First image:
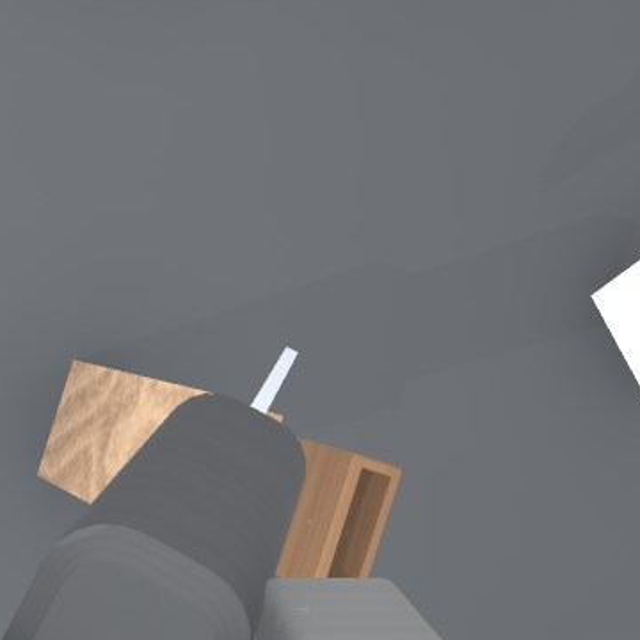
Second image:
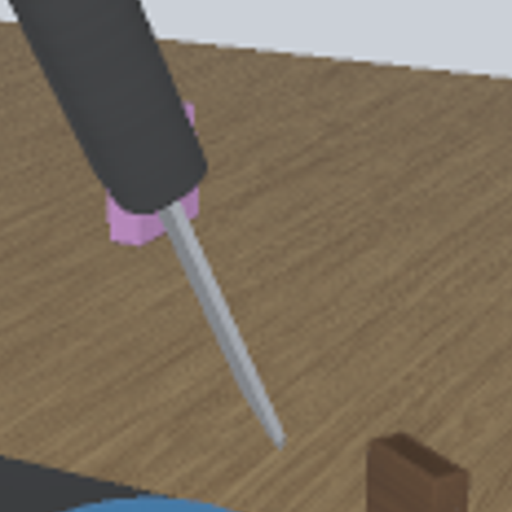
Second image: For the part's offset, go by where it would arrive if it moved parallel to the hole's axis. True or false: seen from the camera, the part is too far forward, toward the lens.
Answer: False

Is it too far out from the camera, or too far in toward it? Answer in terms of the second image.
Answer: Too far out from the camera, 2 mm.

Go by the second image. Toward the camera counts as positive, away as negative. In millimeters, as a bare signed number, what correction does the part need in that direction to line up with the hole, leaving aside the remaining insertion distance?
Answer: 2

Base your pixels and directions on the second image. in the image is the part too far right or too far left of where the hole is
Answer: too far left

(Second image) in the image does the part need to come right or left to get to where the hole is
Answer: right

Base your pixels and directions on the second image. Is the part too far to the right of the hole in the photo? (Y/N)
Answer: N

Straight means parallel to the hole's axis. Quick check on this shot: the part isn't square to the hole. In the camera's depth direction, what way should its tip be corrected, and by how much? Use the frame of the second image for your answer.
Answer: Toward the camera, 26°

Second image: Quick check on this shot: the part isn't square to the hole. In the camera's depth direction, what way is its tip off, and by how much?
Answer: Away from the camera, 26°

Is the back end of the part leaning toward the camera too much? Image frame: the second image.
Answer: Yes

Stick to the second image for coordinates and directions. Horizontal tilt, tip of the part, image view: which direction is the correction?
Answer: Left

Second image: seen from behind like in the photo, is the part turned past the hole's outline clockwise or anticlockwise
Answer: clockwise

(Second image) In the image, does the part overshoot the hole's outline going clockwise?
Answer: Yes.
